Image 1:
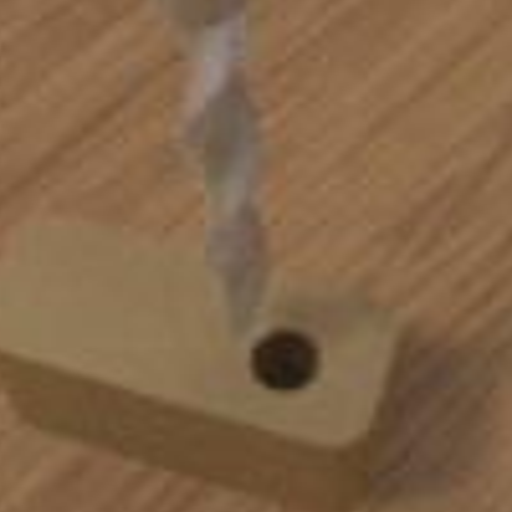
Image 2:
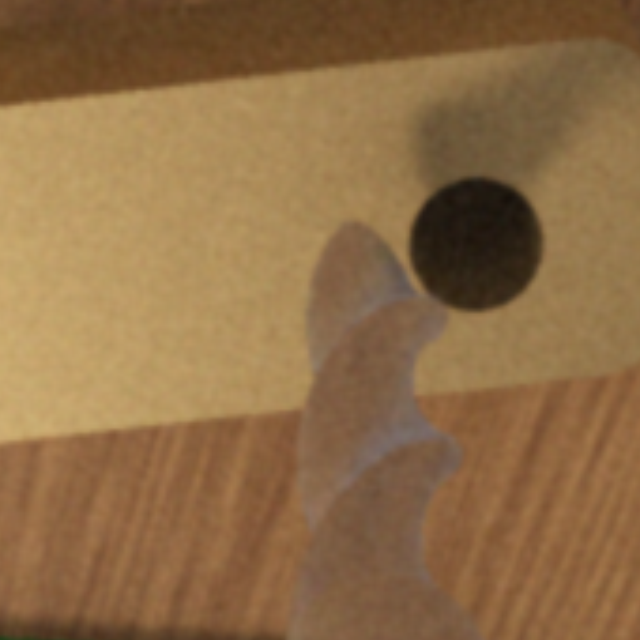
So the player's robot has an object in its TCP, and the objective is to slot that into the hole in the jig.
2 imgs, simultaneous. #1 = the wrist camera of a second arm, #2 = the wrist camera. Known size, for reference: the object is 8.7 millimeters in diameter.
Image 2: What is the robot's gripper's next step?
Shift the object 7 mm to the right and 1 mm further from the camera. Then push it straight in.
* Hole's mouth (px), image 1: (285, 360)
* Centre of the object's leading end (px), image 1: (235, 301)
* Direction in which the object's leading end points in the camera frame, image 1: [0.08, 0.50, 0.86]
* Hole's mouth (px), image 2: (476, 245)
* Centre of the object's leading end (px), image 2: (376, 282)
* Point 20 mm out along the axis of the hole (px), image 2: (491, 346)
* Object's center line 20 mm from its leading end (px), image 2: (378, 394)
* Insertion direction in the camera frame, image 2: [-0.02, -0.54, 0.84]
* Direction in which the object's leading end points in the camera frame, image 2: [-0.02, -0.54, 0.84]
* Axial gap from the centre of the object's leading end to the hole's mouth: 9 mm
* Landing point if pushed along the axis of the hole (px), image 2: (375, 237)
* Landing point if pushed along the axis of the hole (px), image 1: (239, 338)

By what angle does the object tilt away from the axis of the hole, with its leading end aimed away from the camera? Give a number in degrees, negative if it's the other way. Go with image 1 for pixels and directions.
0
